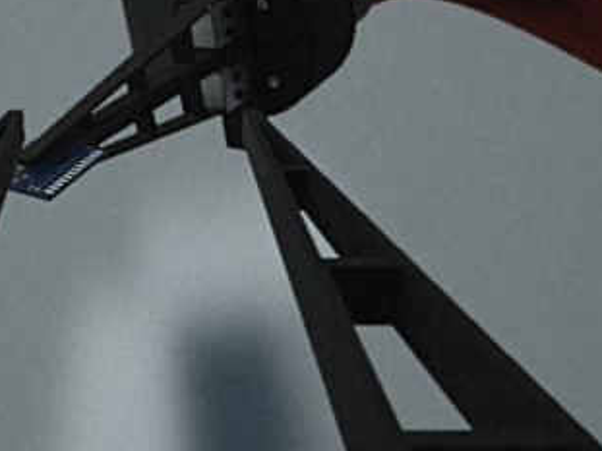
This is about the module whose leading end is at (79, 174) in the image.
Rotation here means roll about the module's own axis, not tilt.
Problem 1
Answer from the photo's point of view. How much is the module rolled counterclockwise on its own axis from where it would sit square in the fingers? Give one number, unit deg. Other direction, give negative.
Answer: 5

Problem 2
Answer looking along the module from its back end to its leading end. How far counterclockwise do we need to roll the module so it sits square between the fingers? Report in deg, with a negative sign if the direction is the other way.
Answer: 5

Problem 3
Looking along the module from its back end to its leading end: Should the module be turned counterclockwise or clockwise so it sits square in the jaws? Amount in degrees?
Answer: 5 deg counterclockwise

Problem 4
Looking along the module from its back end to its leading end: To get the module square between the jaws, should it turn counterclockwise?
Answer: yes
